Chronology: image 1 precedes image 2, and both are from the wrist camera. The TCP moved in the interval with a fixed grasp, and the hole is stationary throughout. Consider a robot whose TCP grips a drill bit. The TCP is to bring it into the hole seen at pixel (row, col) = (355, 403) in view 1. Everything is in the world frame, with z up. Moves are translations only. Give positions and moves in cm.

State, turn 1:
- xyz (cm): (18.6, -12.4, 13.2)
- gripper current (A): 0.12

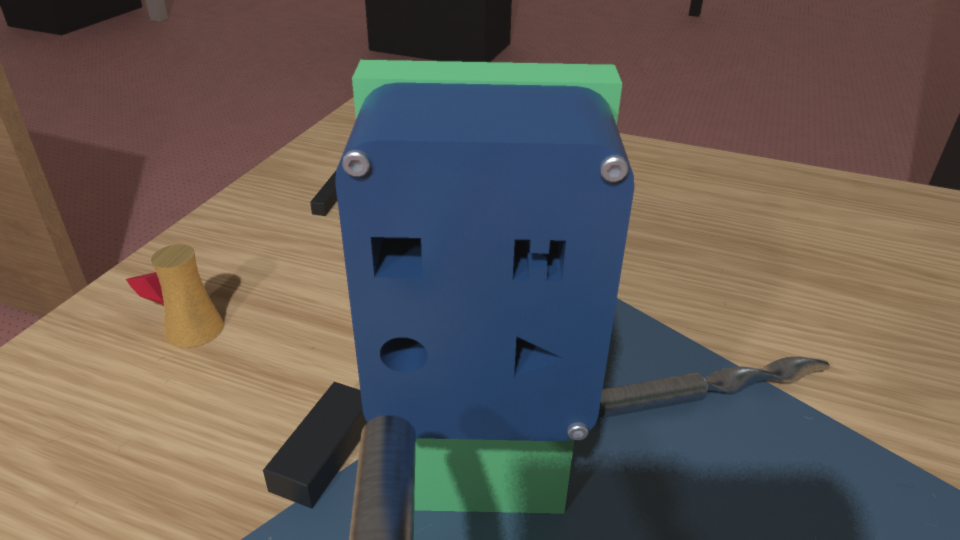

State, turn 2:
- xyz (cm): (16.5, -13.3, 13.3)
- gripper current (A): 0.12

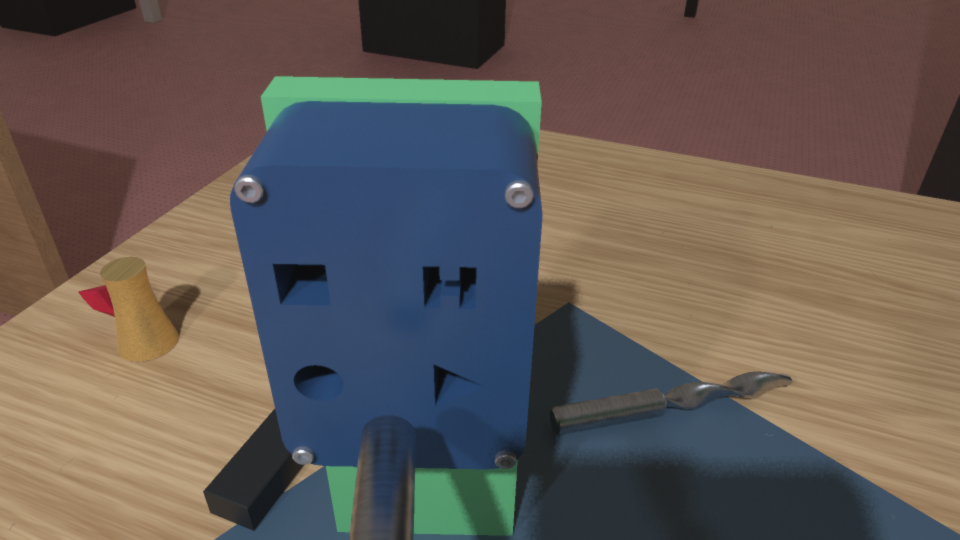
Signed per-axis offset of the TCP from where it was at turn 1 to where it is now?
(-2.1, -0.9, 0.1)
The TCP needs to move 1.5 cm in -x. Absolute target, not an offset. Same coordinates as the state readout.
(15.0, -13.3, 13.3)
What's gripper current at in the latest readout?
0.12 A
